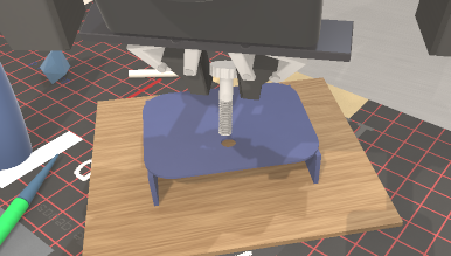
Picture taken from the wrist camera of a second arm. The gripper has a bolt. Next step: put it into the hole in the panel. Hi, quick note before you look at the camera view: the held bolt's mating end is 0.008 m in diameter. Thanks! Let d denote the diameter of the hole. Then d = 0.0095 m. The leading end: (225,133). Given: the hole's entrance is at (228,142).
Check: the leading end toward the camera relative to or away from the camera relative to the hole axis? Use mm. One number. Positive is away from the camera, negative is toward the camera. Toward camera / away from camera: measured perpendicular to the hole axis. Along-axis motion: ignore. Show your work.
Leading end at (225,133), hole at (228,142)
Gap along the axis ≈ 11.9 mm
Pushed straight in, it lands at (226,148)
Its miss has a component of 6.3 px toward the camera
Scale that way ≈ 1.03 px/mm
Offset = 6.3 / 1.03 = 6.1 mm
Answer: -6.1
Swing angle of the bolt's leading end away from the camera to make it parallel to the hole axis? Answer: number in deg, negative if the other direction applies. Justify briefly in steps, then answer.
Leading end at (225,133)
30 mm back along its center line: (226,84)
If it were straight, that would be at (222,90)
The difference has a component of 8.0 px away from the camera
At about 0.97 px/mm, that's 8.0 / 0.97 = 8.2 mm
Its tail end leans asin(8.2 / 30) = 16° that way, so its leading end points toward the camera
Answer: 16
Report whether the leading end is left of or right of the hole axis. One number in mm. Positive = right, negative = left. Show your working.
Leading end at (225,133), hole at (228,142)
Gap along the axis ≈ 11.9 mm
Pushed straight in, it lands at (226,148)
Its miss has a component of 2.7 px left
Scale that way ≈ 1.62 px/mm
Offset = 2.7 / 1.62 = 1.7 mm
Answer: -1.7
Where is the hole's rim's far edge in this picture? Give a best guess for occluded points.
(228,137)
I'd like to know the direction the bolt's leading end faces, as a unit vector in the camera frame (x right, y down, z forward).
[-0.06, 0.90, 0.43]
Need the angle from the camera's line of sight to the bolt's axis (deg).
68
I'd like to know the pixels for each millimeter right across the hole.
1.6
